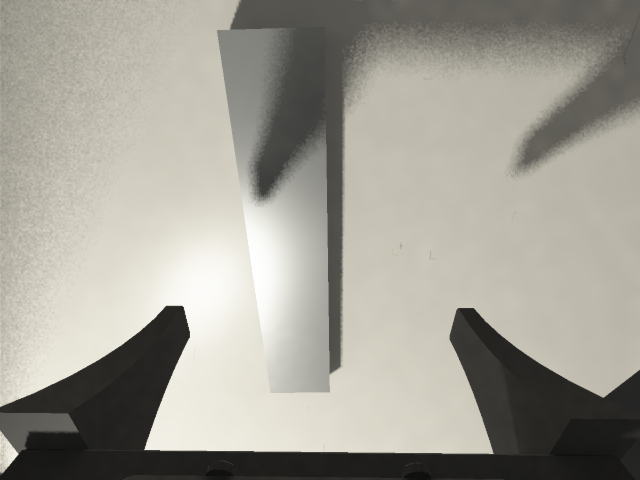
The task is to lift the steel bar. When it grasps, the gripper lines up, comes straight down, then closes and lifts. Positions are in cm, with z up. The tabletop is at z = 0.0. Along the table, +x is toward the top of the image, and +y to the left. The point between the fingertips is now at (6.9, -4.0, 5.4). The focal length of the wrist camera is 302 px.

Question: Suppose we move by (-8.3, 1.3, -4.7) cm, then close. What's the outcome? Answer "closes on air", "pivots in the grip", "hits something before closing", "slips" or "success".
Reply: pivots in the grip

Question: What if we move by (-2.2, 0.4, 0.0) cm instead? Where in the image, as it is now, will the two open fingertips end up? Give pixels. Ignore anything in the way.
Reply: (187, 365) and (429, 368)

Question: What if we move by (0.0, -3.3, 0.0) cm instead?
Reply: (283, 320) and (550, 323)

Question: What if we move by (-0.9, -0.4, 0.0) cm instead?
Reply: (203, 339) and (460, 341)

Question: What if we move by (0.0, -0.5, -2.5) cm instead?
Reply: (223, 278) and (441, 280)

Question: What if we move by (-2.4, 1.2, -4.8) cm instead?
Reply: (210, 291) and (384, 293)

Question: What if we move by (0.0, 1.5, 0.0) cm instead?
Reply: (141, 320) and (407, 322)
